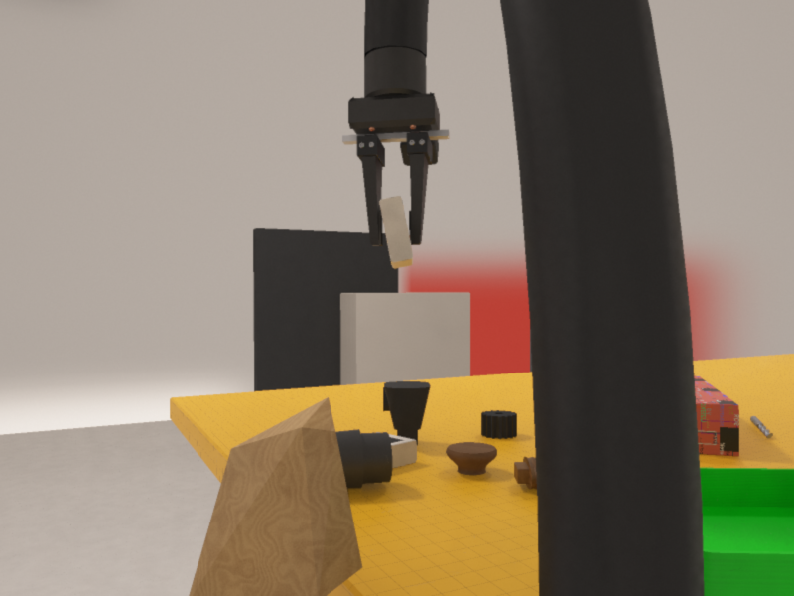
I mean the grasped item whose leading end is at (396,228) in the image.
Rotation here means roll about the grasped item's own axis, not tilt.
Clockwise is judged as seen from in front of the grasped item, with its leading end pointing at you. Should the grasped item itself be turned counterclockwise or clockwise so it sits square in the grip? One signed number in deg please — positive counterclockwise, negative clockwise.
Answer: -11
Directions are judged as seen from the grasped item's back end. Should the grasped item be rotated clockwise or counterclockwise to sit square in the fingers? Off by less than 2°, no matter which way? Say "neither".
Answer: counterclockwise
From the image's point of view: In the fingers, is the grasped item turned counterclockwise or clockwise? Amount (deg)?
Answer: 11° counterclockwise
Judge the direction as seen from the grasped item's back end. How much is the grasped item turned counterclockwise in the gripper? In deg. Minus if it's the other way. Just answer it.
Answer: -11
